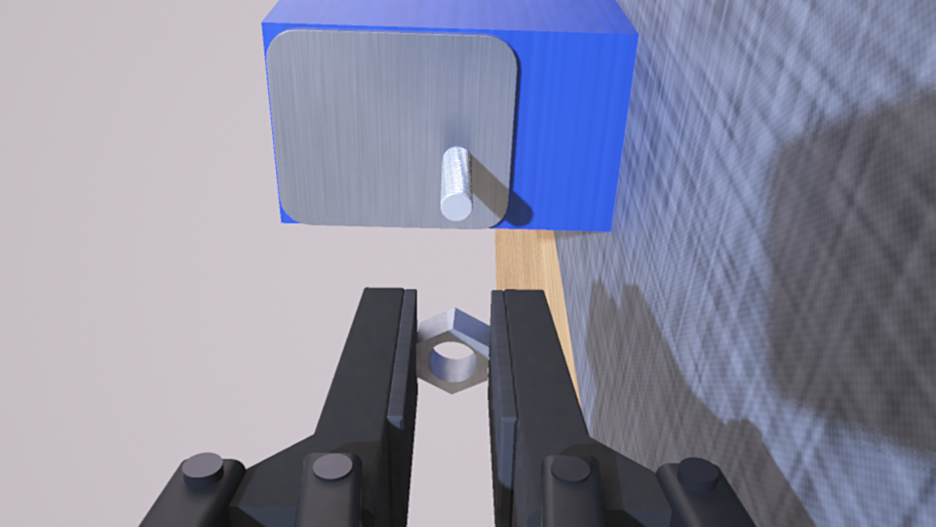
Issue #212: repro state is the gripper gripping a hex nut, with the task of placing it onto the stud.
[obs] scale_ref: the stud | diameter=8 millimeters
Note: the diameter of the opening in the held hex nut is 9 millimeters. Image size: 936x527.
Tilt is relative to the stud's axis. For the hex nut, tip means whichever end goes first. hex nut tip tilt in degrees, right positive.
3
